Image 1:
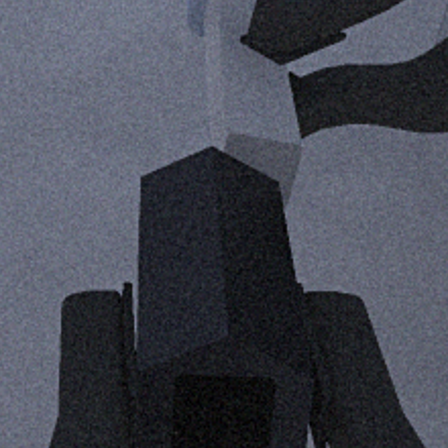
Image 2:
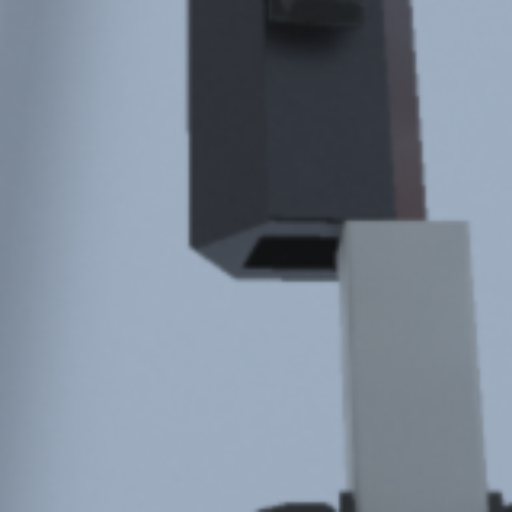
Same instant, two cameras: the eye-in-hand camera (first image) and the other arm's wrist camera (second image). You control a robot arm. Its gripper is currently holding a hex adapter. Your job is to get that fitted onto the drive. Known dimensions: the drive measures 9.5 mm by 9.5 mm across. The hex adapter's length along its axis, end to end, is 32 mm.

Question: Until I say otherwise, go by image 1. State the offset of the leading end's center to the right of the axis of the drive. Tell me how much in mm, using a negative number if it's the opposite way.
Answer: -6.7
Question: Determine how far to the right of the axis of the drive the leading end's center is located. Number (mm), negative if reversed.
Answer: -6.7
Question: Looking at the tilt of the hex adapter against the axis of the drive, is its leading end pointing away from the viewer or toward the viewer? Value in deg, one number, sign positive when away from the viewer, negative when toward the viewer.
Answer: -1
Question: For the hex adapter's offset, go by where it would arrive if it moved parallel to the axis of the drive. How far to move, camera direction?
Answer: 5.2 mm toward the camera.
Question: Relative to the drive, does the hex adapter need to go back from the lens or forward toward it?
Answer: Forward toward the lens, 5.2 mm.
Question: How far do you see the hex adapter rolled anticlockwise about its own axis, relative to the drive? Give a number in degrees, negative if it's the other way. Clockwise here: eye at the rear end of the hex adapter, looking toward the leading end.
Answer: +9
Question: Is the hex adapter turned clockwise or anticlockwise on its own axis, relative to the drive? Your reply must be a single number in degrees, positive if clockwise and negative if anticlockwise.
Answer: -9
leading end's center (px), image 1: (207, 210)
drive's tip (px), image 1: (257, 170)
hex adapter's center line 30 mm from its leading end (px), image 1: (221, 397)
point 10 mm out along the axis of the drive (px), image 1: (263, 220)
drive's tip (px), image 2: (401, 239)
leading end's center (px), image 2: (310, 253)
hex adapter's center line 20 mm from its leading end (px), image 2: (301, 27)
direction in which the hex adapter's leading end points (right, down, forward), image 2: [0.02, 0.90, -0.44]
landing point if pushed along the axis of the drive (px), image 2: (310, 258)
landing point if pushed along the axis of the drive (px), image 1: (207, 208)
